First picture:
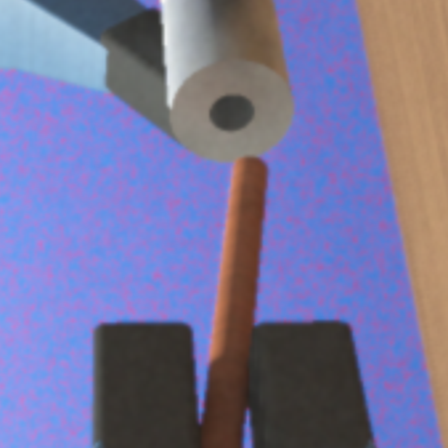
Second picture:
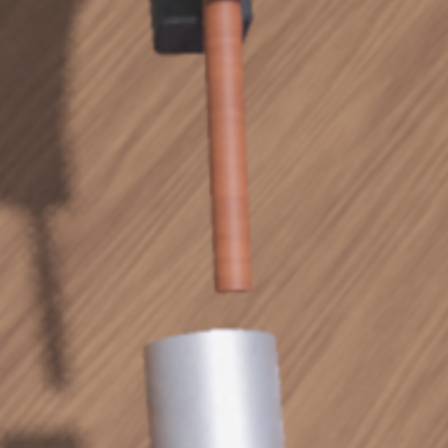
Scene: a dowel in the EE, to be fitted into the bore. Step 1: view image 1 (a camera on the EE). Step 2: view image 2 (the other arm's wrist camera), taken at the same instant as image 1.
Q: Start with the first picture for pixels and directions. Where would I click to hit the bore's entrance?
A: (231, 113)
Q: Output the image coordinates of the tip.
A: (250, 169)
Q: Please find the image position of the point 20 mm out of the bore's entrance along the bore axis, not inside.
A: (245, 220)
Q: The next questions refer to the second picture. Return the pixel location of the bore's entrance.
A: (208, 343)
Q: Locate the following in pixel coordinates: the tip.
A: (233, 291)
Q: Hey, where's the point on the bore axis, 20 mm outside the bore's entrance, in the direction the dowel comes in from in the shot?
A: (194, 172)
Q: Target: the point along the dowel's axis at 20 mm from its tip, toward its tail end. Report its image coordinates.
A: (226, 117)
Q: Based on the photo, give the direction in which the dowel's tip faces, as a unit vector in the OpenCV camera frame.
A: [0.05, 1.00, 0.05]
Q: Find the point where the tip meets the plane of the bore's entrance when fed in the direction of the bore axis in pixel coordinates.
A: (237, 344)
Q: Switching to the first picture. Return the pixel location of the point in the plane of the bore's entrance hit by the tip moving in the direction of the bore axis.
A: (246, 137)
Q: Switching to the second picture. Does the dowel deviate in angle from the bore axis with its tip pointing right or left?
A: Left
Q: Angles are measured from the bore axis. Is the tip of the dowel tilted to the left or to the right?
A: The tip is tilted to the left.
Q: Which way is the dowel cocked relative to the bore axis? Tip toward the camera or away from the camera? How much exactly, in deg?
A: 8° away
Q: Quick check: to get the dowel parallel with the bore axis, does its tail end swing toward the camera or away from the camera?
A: Away
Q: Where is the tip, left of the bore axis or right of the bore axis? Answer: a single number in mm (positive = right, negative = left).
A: 3
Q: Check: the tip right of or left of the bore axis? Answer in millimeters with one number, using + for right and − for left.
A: 3
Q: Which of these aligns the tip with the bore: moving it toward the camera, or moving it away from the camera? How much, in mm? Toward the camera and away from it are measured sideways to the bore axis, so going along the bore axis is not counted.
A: 3 mm toward
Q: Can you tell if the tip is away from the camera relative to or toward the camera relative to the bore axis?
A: Away
